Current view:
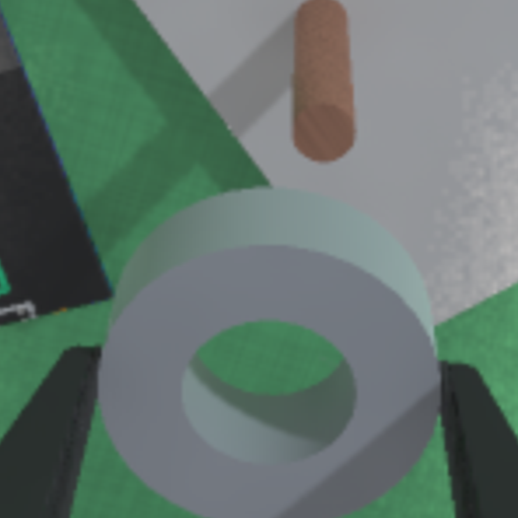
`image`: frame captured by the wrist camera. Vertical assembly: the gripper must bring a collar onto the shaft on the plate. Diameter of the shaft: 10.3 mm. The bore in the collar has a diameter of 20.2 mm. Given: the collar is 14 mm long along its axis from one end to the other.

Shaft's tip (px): [323, 133]
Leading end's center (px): [271, 327]
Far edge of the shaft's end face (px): [323, 162]
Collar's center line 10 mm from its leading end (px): [269, 374]
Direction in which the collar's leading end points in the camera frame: [0.03, -0.44, 0.90]
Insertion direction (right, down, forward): [0.03, -0.44, 0.90]
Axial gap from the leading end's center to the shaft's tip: 56 mm
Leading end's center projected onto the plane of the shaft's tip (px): [279, 137]
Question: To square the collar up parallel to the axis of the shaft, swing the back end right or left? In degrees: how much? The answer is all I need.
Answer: 0°
